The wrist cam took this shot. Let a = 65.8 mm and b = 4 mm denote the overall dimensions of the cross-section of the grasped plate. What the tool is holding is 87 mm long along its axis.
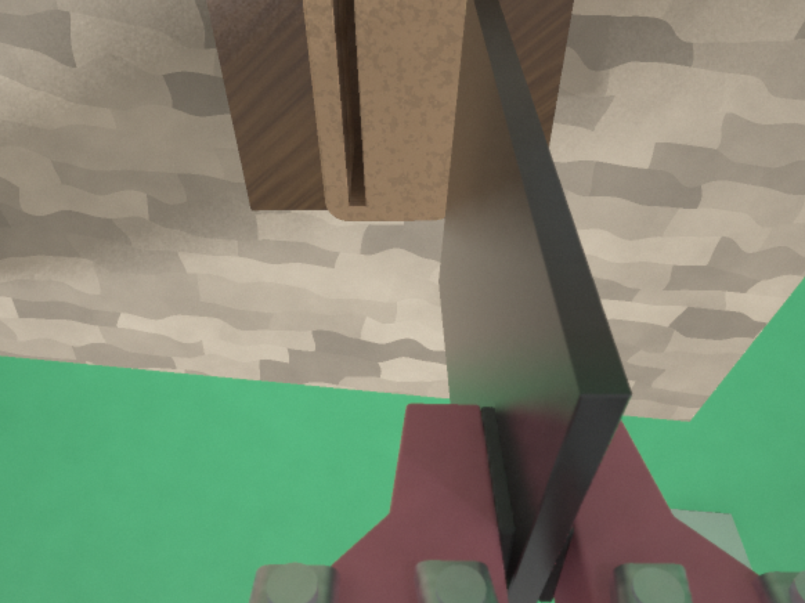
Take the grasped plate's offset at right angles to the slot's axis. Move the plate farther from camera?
Yes

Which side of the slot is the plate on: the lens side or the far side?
the lens side

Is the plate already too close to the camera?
Yes

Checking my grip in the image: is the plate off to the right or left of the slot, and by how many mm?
Right, 24.7 mm

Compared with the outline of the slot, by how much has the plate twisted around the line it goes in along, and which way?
Clockwise, 3°.

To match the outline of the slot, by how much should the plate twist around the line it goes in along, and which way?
Anticlockwise, 3°.

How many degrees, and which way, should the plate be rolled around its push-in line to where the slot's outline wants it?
3° counterclockwise.
